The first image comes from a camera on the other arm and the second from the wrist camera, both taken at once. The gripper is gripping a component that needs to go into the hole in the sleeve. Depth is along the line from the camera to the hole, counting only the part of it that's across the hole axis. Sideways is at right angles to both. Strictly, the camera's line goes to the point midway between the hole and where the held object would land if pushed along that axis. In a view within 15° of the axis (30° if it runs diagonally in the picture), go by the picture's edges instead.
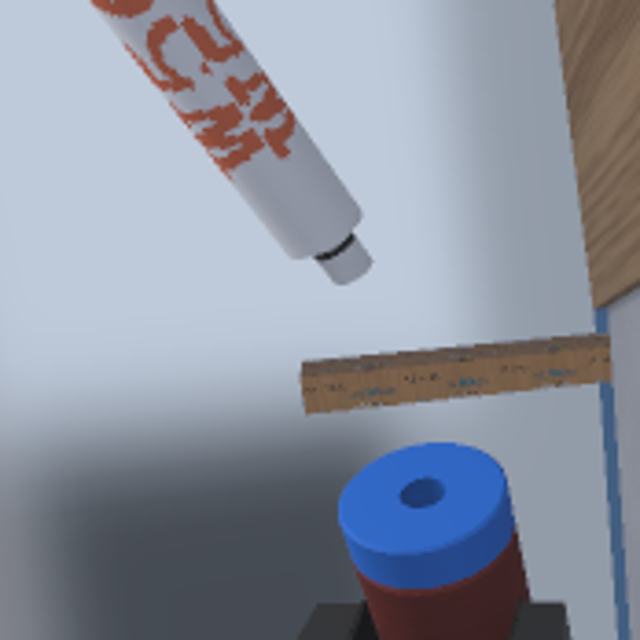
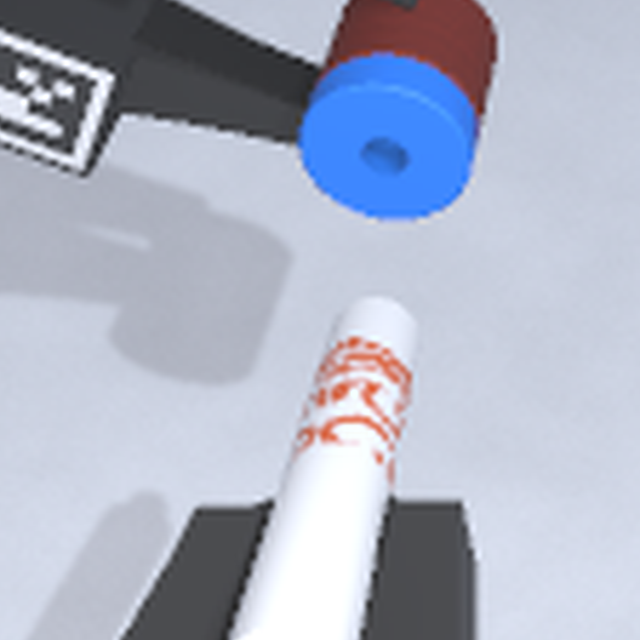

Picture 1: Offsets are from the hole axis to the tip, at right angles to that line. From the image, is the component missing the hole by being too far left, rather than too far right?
Yes
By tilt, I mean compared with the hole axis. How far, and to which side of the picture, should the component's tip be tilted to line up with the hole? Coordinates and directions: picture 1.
20° to the left
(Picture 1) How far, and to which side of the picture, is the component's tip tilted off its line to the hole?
20° to the right
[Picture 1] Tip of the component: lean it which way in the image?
Left
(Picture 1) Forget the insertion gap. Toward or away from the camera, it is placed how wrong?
Too far away from the camera
